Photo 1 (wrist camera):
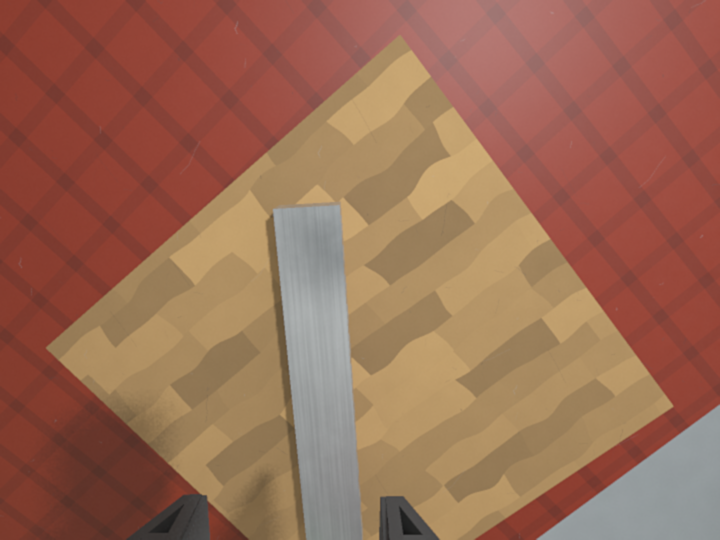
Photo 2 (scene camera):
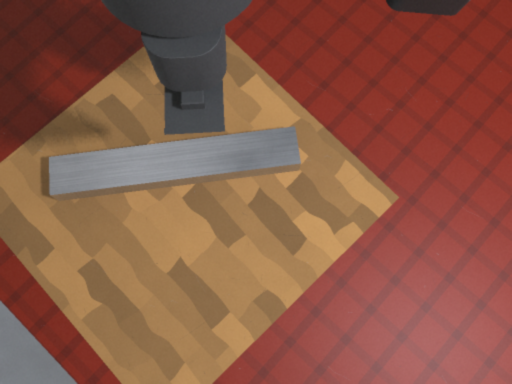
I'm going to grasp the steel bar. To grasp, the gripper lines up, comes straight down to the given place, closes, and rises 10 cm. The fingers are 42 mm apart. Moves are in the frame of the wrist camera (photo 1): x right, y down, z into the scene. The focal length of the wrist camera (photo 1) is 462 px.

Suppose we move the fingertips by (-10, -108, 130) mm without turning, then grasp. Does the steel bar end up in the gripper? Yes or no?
No

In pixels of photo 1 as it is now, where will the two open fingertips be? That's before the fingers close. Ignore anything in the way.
(271, 181) and (350, 182)
